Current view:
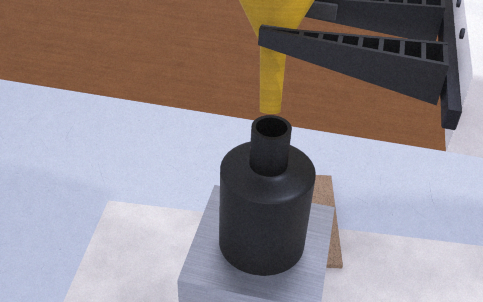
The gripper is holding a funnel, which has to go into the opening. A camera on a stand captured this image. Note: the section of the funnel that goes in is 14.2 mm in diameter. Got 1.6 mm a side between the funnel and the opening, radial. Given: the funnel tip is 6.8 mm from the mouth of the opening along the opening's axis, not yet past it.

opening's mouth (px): (271, 127)
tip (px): (270, 111)
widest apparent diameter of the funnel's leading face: 21 px
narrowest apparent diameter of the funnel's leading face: 5 px
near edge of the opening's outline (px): (270, 136)
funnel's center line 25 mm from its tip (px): (272, 65)
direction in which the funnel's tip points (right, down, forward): [-0.03, 0.94, 0.33]
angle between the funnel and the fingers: 95°
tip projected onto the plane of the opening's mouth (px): (269, 121)
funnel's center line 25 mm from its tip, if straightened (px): (273, 71)
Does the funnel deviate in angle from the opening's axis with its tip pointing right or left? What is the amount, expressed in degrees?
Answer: 2° right
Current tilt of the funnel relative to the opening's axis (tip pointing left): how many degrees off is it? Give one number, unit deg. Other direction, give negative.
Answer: -2
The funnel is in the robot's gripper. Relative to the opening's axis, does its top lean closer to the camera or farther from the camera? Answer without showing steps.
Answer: farther
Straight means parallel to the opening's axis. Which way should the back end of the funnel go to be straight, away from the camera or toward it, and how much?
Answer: Toward the camera, 21 degrees.
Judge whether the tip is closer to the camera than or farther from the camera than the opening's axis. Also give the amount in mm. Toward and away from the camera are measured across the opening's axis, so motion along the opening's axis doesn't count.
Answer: 5.3 mm farther
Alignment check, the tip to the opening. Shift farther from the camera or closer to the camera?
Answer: closer
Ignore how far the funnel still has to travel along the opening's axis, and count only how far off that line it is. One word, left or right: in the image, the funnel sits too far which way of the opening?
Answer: left
